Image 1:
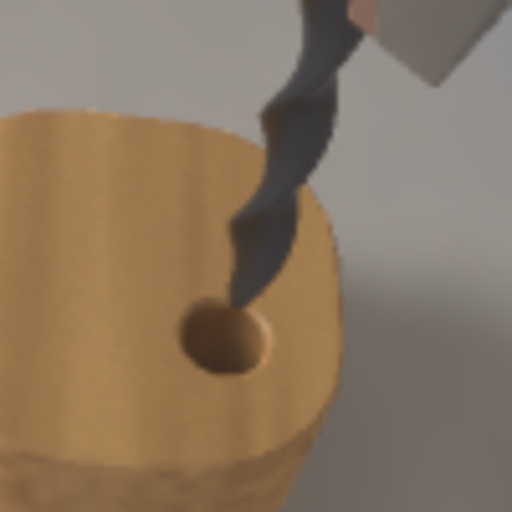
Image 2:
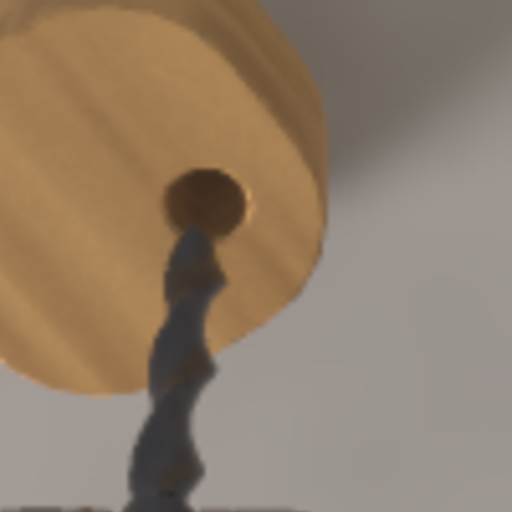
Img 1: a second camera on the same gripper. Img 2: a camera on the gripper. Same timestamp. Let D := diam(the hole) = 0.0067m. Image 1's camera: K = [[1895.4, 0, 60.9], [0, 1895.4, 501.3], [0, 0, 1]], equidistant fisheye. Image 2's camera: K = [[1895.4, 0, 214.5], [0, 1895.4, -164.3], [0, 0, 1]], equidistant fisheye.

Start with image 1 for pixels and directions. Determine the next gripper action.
It's lined up and straight, so slide it straight in.
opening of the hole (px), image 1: (225, 336)
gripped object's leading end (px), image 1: (244, 282)
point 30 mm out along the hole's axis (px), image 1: (318, 85)
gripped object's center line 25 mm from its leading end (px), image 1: (315, 62)
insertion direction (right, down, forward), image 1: [-0.13, 0.46, 0.88]
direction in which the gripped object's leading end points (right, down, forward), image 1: [-0.10, 0.46, 0.88]
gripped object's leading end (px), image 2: (201, 251)
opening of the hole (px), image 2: (206, 206)
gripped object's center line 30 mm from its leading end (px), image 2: (166, 475)
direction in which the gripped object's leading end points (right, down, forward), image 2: [0.07, -0.29, 0.95]
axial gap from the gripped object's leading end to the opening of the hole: 7 mm
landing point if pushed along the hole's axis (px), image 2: (206, 208)
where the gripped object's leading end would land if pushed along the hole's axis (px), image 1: (223, 337)
